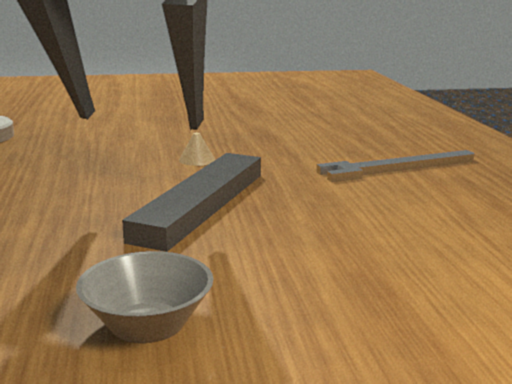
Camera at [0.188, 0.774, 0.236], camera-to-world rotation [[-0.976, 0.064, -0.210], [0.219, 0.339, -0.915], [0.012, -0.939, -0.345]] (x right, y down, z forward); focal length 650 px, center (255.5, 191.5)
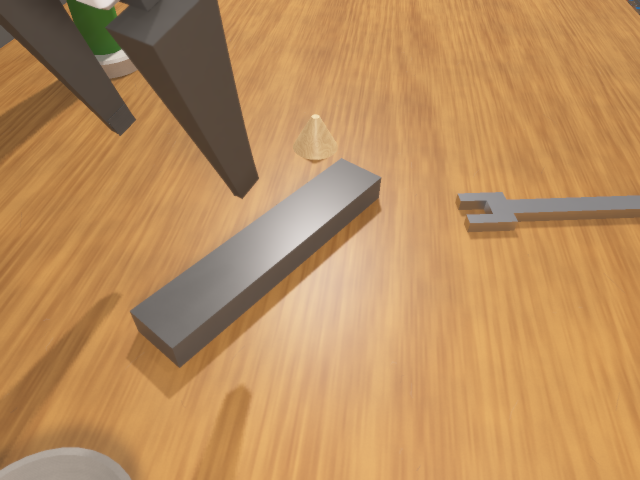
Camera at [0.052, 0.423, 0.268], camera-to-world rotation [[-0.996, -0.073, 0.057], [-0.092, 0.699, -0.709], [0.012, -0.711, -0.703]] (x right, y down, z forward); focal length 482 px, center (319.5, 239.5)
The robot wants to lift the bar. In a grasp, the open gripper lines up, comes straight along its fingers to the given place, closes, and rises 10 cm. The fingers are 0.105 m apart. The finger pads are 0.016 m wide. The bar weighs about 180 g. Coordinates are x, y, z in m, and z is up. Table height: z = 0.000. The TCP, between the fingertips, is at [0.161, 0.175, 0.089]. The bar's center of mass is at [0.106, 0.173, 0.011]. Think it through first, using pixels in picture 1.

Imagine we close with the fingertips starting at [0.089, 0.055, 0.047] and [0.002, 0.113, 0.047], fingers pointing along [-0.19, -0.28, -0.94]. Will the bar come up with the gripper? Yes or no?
Open fingertips: [200, 128] and [287, 138]
Their height above the table: 0.047 m
Way in: clear.
Between the pads: nothing. They close 0.024 m short of it.
Answer: No
